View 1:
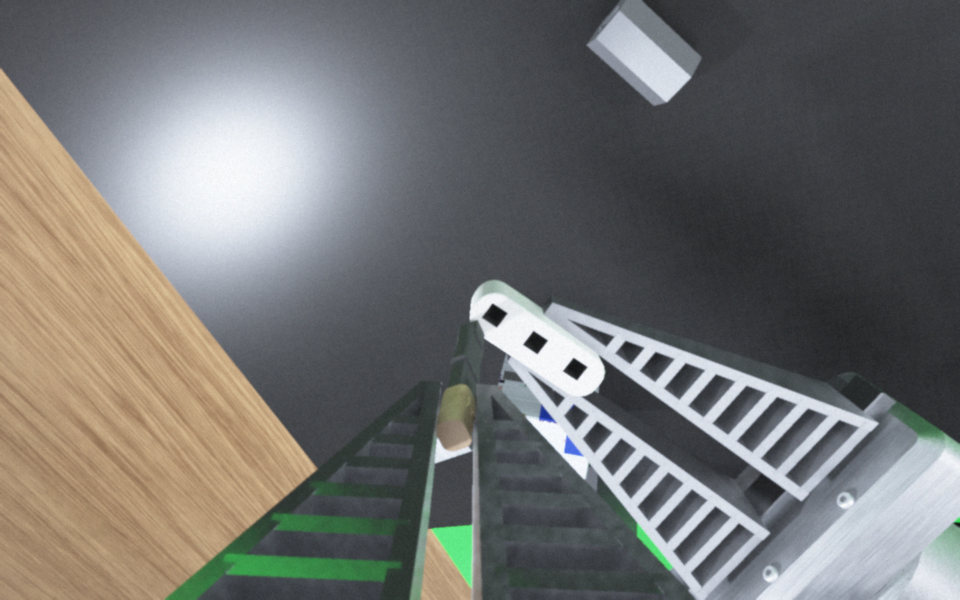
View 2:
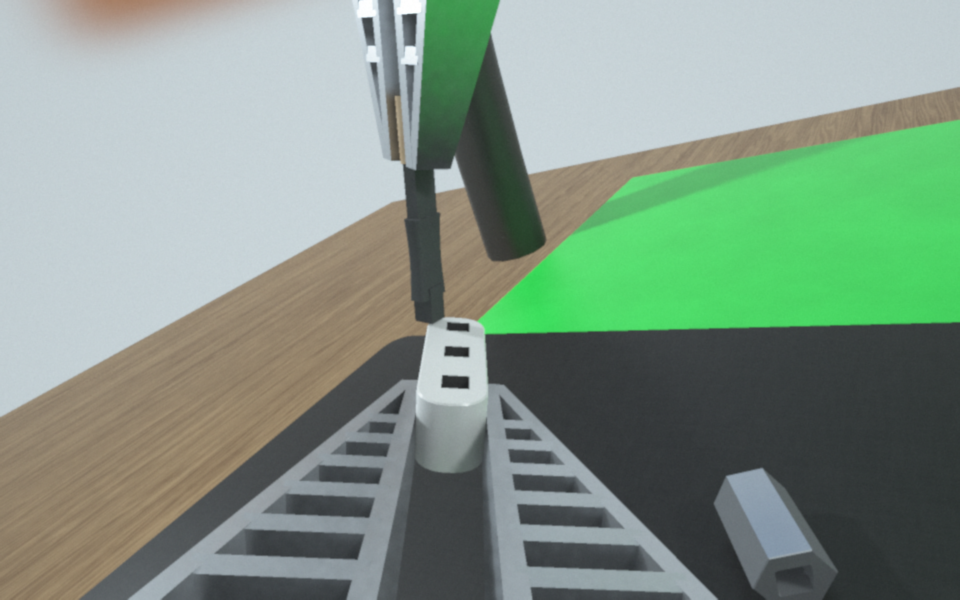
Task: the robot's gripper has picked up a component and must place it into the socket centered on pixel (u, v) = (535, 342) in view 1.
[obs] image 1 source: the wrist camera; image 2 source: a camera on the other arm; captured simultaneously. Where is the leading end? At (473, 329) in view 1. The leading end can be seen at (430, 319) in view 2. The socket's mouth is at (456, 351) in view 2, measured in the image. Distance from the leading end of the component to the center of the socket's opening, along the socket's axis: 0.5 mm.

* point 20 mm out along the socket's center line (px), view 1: (541, 368)
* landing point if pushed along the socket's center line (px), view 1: (473, 329)
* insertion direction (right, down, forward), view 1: [0.01, -0.29, 0.96]

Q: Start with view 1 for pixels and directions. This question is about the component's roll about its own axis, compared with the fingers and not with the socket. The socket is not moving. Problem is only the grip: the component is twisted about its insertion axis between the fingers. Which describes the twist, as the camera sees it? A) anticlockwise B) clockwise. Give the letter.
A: A

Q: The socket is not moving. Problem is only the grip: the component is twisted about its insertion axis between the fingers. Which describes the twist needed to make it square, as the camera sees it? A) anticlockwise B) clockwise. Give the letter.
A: B

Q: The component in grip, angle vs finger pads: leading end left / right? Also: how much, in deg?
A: right, 4°

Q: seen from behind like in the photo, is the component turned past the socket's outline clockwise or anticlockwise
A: clockwise

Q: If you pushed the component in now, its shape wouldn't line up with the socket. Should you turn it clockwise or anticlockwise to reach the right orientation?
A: Turn it anticlockwise.

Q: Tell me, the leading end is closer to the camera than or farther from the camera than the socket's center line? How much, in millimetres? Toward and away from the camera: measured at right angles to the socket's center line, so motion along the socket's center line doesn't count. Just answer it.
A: closer, 6.1 mm

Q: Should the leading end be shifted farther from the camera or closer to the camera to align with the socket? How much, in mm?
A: farther, 6.1 mm
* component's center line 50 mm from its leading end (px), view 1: (456, 419)

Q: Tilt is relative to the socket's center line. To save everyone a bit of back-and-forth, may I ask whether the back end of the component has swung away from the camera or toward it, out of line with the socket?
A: Away

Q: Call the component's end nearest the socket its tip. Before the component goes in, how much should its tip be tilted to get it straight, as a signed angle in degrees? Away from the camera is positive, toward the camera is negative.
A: +5°
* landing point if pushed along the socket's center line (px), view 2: (430, 321)

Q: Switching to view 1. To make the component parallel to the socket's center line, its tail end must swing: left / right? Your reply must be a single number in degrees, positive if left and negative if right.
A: -4
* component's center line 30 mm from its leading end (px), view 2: (421, 207)
